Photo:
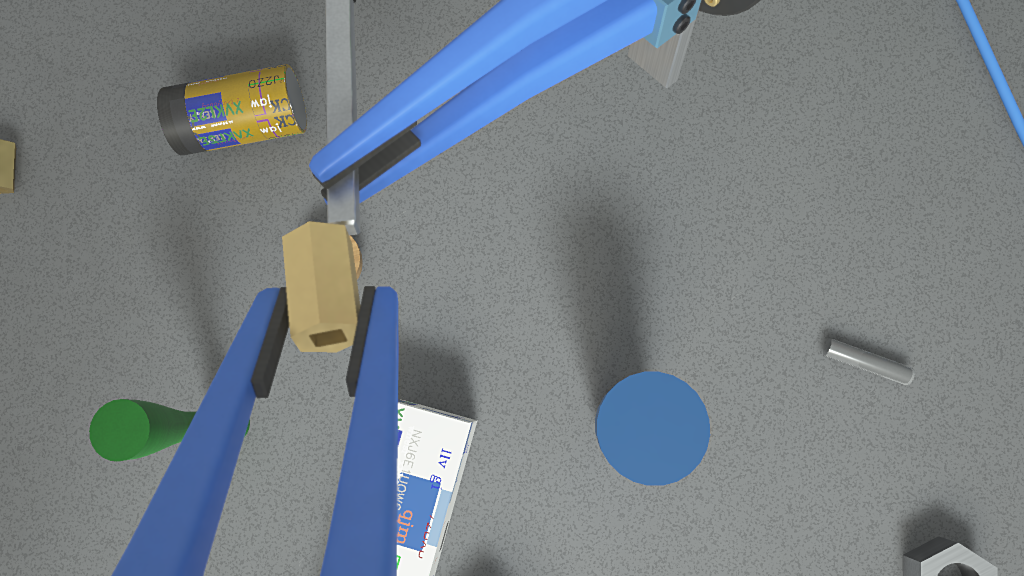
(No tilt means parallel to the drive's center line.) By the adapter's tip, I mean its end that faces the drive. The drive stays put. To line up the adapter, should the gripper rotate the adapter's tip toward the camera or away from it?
Rotate the tip 4.3° toward the camera.

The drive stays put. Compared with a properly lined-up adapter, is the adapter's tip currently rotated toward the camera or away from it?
The tip is rotated 4.3° away from the camera.

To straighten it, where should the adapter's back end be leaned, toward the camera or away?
It should be leaned away from the camera.

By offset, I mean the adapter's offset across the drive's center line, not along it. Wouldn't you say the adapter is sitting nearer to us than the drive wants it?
Yes

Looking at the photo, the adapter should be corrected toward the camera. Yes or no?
No

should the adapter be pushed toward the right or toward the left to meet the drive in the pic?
toward the right

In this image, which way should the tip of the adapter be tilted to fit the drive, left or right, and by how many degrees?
Right, 5.0 degrees

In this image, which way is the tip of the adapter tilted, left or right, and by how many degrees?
Left, 5.0 degrees
